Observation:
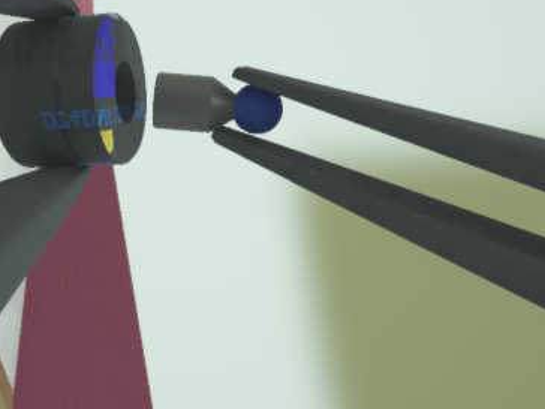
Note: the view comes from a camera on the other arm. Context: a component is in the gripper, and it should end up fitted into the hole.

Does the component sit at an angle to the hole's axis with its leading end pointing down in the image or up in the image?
up
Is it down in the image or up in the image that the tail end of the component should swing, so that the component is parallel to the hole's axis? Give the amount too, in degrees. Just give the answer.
up, 8.4°
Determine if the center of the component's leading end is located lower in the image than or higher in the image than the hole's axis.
lower
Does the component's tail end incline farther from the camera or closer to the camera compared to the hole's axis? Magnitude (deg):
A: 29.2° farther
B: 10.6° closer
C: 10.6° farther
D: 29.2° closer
C
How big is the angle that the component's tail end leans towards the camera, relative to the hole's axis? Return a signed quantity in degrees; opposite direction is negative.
-10.6
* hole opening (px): [125, 91]
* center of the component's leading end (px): [155, 100]
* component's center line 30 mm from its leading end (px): [263, 109]
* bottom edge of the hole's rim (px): [127, 123]
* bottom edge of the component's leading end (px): [153, 126]
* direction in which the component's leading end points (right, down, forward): [-0.99, -0.09, 0.07]
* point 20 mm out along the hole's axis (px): [194, 87]
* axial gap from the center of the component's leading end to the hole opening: 8.8 mm
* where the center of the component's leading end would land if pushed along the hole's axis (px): [126, 101]
